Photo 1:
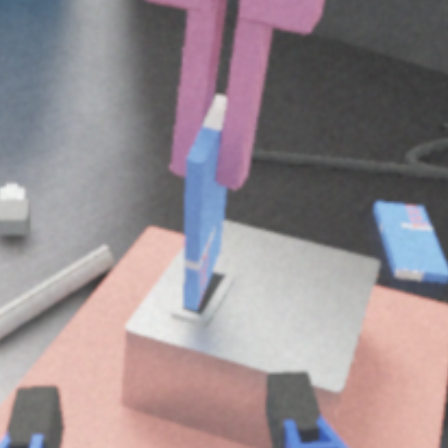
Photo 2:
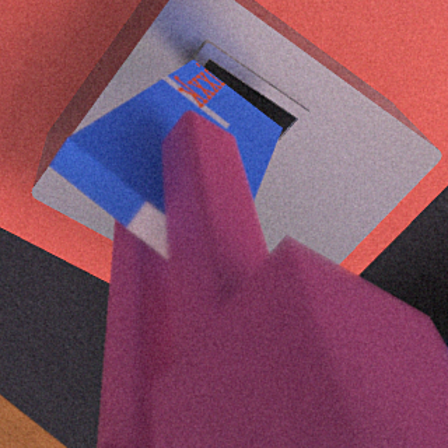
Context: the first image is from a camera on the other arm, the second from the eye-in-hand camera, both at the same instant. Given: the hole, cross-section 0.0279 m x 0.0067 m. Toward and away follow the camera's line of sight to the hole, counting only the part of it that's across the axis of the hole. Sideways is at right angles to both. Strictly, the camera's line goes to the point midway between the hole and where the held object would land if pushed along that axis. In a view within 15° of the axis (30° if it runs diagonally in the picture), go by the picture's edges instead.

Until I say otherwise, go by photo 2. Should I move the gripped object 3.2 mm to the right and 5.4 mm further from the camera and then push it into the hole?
Not yet. Tilt the gripped object's tail end 13° to the right and 17° further from the camera, pivoting on its leading end. Then make that move, and guide it straight in.

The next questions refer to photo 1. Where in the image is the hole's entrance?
[205, 291]

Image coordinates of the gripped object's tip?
[202, 278]

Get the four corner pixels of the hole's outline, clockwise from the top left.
[208, 269], [225, 274], [201, 314], [182, 309]

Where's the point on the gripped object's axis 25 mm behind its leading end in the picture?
[204, 232]

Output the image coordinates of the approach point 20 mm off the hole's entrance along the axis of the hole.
[211, 242]

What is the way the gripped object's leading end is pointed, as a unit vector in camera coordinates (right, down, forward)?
[-0.01, 0.56, 0.83]

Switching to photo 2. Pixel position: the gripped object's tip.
[231, 101]

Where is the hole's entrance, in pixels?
[245, 100]

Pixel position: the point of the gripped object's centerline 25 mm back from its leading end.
[209, 128]

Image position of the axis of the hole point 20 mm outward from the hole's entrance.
[261, 136]

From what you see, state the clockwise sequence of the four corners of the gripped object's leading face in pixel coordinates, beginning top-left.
[193, 59], [282, 128], [269, 143], [181, 75]

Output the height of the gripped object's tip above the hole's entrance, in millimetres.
9.0 mm

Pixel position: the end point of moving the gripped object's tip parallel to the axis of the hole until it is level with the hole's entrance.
[226, 87]

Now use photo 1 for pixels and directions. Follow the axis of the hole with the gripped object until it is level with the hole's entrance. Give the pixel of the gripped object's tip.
[199, 300]

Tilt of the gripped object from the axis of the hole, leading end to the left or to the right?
right

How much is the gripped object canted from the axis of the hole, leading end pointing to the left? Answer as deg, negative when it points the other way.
-2
